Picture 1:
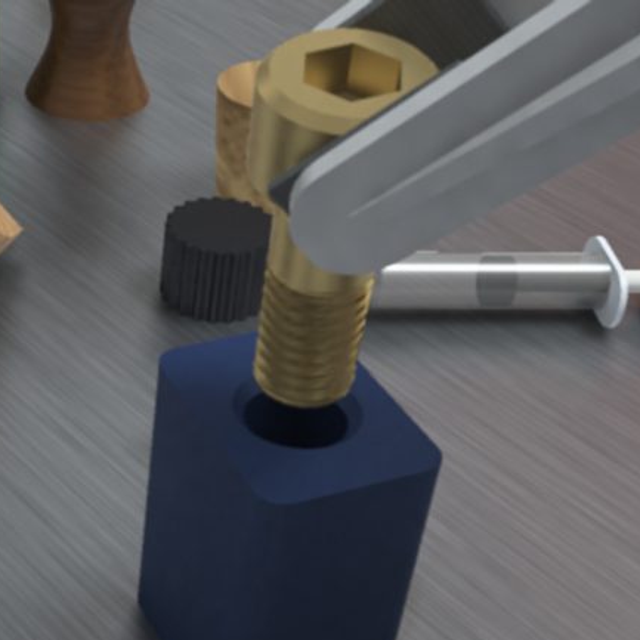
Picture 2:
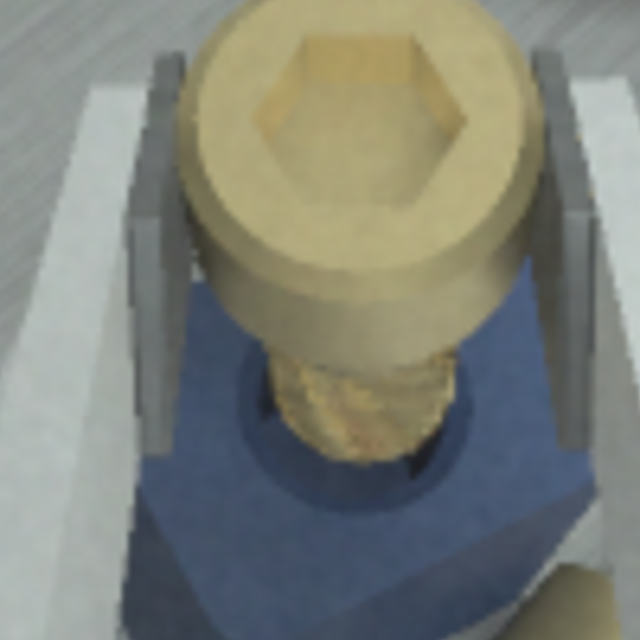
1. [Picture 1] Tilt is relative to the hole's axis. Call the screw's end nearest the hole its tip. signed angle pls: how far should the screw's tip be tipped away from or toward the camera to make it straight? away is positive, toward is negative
-7°
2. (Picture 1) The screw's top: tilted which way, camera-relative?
Toward the camera.
